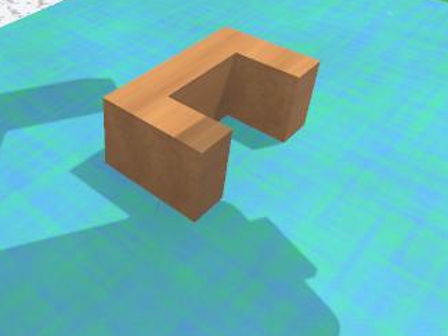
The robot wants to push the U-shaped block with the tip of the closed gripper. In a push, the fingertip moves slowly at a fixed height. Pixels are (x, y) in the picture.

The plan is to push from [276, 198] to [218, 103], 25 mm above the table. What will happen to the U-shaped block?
It slides along with almost no turn.
